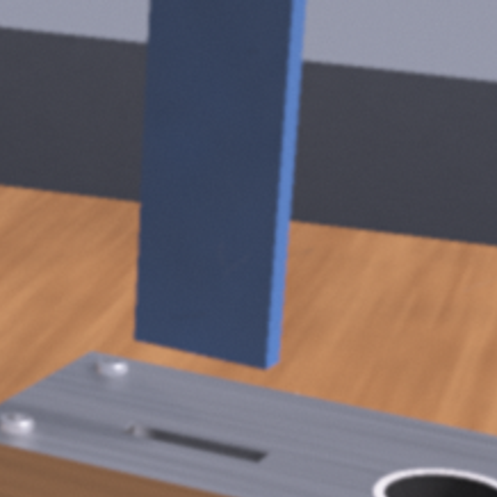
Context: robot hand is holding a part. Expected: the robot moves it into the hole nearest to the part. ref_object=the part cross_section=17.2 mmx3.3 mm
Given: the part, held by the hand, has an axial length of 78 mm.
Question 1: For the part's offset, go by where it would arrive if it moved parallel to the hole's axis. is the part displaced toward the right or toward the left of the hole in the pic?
toward the right
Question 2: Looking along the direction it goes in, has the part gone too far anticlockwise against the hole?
No
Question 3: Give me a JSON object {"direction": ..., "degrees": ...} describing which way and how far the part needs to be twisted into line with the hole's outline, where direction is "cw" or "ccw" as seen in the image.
{"direction": "ccw", "degrees": 3}
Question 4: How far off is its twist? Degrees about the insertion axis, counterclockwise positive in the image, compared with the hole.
-3
